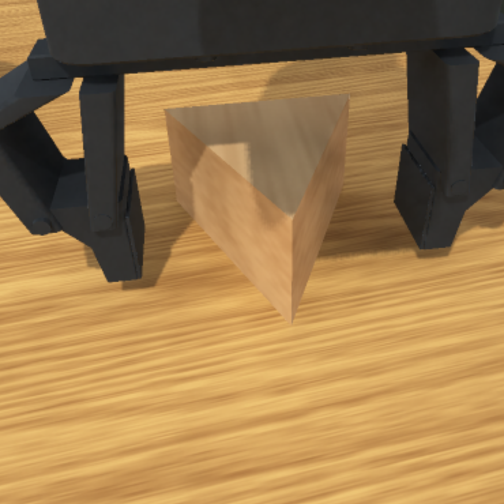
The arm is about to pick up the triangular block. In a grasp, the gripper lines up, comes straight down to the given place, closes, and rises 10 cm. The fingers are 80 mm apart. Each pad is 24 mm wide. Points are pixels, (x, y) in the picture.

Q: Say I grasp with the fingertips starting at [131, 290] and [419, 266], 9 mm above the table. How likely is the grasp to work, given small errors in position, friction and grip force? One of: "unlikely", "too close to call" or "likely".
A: too close to call
